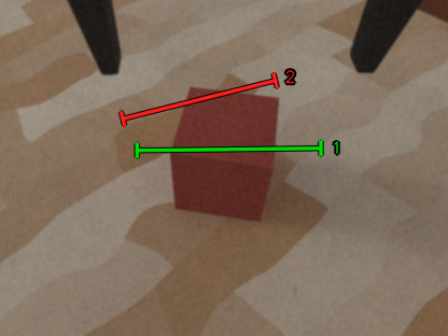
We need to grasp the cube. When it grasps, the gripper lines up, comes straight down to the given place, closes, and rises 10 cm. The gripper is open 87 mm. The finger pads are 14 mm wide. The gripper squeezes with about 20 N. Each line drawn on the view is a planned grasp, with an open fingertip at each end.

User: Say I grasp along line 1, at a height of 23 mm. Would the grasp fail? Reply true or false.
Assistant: false
